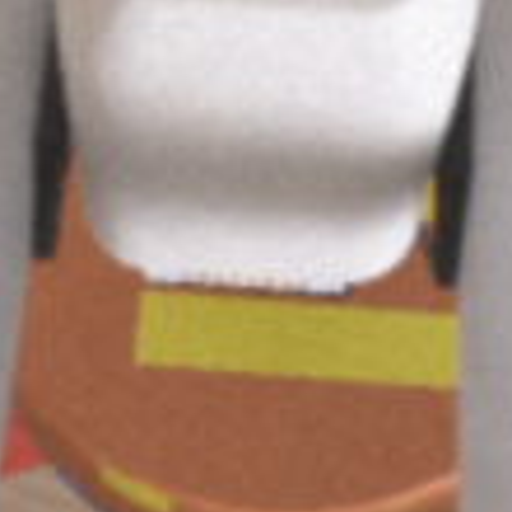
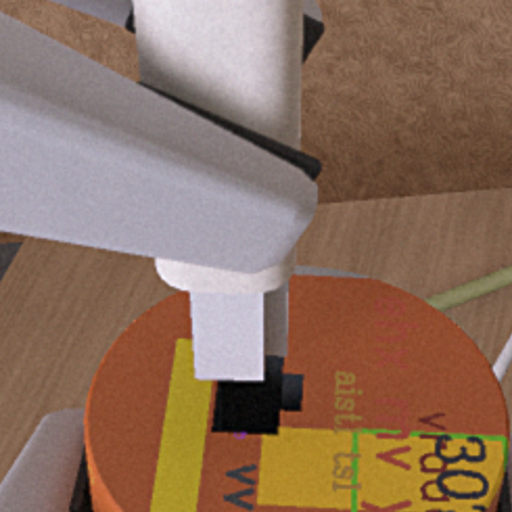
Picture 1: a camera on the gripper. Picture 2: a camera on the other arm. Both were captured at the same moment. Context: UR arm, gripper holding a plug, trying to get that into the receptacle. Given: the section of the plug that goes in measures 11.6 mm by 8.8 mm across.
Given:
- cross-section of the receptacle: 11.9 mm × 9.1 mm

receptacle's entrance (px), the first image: [258, 235]
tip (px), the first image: [248, 230]
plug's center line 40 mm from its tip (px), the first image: [264, 17]
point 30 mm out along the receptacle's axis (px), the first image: [258, 83]
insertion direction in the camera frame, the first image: [-0.04, 0.47, 0.88]
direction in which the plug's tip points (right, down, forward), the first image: [-0.07, 0.45, 0.89]
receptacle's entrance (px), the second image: [249, 389]
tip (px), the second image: [233, 337]
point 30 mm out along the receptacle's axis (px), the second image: [252, 163]
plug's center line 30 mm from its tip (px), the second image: [226, 95]
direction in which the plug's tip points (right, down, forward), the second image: [-0.03, 0.72, 0.69]
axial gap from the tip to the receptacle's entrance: 7.3 mm
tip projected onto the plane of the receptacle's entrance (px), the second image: [233, 385]
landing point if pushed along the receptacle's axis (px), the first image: [248, 262]

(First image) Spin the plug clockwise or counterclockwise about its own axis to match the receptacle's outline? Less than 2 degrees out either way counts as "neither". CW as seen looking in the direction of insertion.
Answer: neither

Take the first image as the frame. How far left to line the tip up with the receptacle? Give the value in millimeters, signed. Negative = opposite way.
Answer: -0.6

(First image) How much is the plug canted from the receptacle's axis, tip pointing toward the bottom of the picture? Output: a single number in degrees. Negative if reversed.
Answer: -1

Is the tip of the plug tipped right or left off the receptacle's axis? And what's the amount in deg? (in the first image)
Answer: left, 1 degree

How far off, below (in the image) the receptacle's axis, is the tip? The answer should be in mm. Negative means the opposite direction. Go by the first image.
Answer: +1.7

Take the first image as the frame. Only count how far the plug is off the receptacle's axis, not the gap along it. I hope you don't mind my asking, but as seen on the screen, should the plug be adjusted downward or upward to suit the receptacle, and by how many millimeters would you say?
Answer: Upward, 1.7 mm
